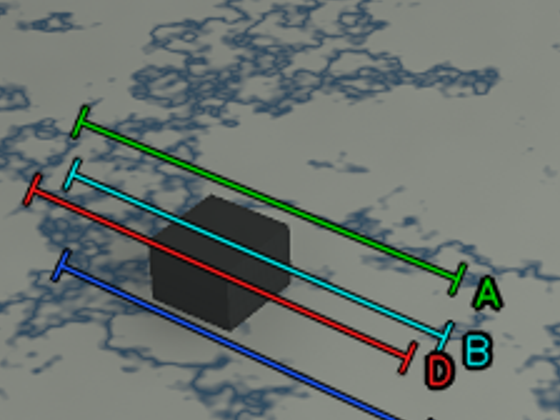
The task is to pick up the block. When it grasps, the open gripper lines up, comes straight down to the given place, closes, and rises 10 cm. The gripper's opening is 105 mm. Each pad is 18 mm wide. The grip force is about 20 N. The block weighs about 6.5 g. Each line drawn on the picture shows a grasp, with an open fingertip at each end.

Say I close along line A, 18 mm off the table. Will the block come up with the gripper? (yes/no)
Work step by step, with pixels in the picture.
Open fingertips: (80, 121) and (457, 279)
Way in: clear.
Between the pads: nothing. They close 3 mm short of it.
Answer: no
